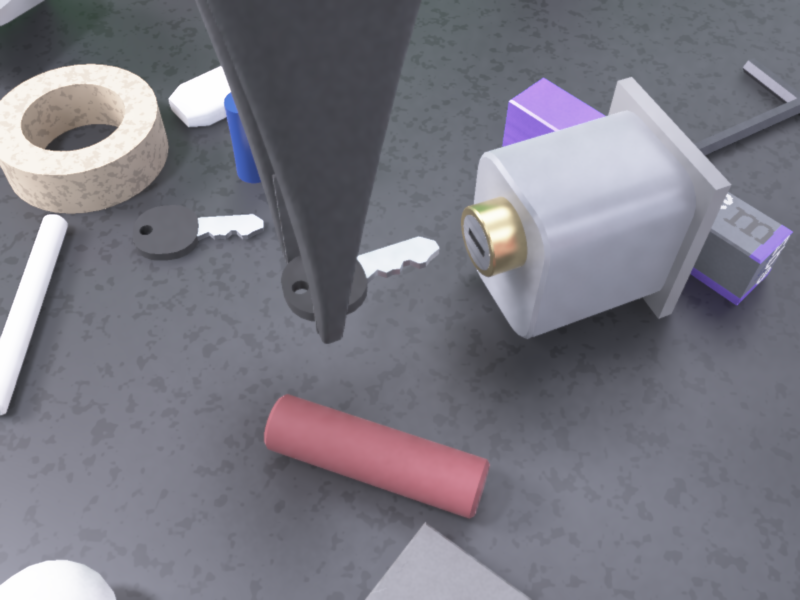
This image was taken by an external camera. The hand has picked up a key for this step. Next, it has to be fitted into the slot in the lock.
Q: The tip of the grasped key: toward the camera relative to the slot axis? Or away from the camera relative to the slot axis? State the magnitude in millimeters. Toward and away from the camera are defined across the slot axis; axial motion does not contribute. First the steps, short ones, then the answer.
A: Leading end at (437, 247), slot at (476, 242)
Gap along the axis ≈ 10.8 mm
Pushed straight in, it lands at (477, 234)
Its miss has a component of 3.1 px toward the camera
Scale that way ≈ 1.43 px/mm
Offset = 3.1 / 1.43 = 2.2 mm
=> Toward, 2.2 mm

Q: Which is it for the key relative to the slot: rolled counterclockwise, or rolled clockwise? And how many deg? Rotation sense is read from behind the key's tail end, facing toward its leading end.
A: Counterclockwise, 3 degrees

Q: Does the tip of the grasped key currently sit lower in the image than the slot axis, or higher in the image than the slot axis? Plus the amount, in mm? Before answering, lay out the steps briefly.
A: Leading end at (437, 247), slot at (476, 242)
Gap along the axis ≈ 10.8 mm
Pushed straight in, it lands at (477, 234)
Its miss has a component of 7.6 px up in the image
Scale that way ≈ 4.08 px/mm
Offset = 7.6 / 4.08 = 1.9 mm
=> Higher, 1.9 mm

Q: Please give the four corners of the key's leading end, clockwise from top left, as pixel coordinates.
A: (434, 241), (439, 247), (439, 253), (434, 246)

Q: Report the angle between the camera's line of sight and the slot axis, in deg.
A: 70 degrees

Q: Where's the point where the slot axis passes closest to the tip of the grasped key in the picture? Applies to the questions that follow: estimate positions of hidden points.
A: (436, 255)

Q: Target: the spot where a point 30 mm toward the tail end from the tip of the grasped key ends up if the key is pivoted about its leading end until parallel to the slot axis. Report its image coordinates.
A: (319, 285)
